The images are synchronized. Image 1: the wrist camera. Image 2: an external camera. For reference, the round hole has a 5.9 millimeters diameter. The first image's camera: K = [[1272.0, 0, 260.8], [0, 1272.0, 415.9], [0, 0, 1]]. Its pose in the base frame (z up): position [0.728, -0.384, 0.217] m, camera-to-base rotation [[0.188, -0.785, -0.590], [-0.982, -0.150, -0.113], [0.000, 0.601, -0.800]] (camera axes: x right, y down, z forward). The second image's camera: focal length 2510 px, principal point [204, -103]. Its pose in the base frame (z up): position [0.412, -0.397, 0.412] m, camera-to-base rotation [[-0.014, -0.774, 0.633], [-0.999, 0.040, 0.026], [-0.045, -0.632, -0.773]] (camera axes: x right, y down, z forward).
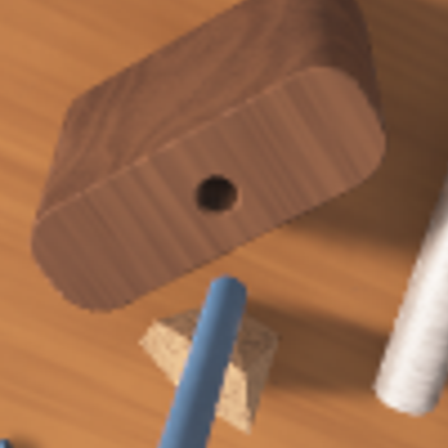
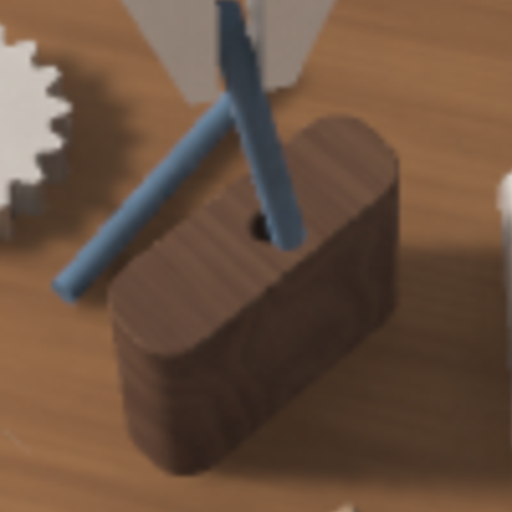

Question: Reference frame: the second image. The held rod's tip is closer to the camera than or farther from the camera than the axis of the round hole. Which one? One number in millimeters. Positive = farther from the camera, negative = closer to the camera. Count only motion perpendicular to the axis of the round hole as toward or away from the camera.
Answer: -9.2
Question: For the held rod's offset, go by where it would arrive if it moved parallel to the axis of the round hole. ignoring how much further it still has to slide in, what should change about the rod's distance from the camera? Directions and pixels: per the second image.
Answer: make it farther
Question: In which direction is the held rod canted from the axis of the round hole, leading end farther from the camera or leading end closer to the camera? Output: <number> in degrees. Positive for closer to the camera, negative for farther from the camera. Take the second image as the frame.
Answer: -1
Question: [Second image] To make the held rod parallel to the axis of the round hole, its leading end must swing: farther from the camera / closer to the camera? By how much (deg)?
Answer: Closer, 1 deg
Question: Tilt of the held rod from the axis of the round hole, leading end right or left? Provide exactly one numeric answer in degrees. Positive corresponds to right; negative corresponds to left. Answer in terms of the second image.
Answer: 7
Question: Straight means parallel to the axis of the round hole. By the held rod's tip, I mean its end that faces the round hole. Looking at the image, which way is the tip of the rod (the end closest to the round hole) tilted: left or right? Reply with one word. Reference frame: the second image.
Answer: right
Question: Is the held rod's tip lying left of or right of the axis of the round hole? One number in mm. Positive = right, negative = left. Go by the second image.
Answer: 3.4
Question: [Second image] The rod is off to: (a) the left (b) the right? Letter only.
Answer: b
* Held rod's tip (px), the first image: [228, 292]
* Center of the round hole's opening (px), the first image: [218, 196]
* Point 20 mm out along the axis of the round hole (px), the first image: [214, 264]
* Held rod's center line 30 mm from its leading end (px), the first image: [192, 413]
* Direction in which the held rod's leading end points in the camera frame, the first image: [0.13, -0.60, 0.79]
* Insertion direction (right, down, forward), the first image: [0.00, -0.60, 0.80]
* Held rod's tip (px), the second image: [289, 235]
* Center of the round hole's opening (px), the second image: [268, 225]
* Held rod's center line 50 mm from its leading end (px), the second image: [239, 68]
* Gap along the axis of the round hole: 11.7 mm
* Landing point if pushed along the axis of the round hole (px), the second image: [290, 271]
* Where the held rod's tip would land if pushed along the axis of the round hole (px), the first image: [229, 253]
